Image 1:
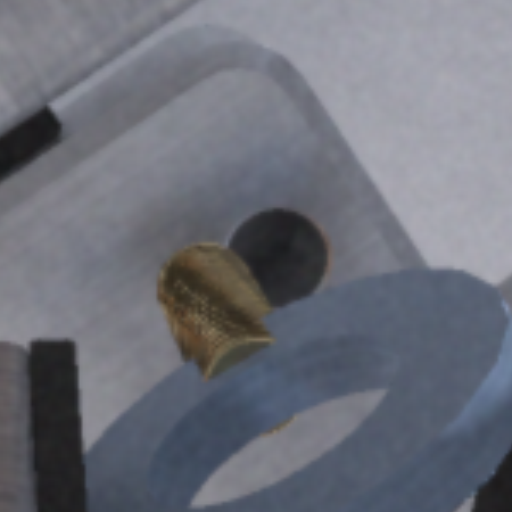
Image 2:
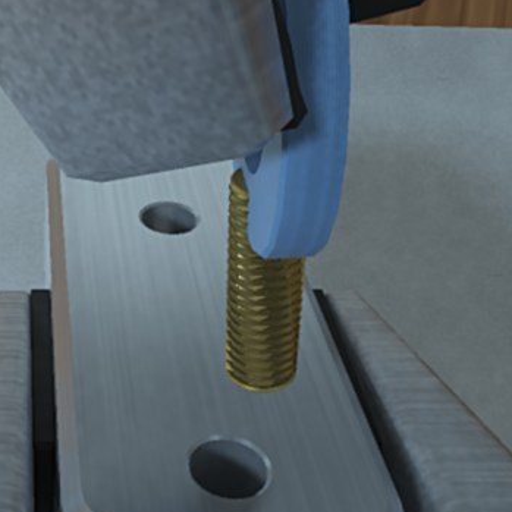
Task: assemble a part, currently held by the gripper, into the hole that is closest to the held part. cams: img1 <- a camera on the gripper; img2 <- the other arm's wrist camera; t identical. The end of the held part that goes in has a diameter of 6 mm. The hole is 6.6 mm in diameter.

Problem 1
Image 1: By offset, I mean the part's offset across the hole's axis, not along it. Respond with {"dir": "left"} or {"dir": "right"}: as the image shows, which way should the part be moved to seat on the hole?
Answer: {"dir": "right"}
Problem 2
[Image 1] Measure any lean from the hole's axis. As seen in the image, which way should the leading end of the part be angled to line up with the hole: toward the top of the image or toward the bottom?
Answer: bottom
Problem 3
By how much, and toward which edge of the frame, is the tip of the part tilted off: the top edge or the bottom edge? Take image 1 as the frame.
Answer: 6° toward the top edge
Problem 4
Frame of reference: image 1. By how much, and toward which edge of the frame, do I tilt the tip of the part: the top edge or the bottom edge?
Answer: 6° toward the bottom edge
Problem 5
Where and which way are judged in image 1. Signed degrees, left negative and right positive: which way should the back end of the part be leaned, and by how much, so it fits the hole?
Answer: -2°
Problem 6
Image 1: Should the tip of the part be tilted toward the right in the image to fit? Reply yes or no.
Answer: yes
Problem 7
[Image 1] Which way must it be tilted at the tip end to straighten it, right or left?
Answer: right
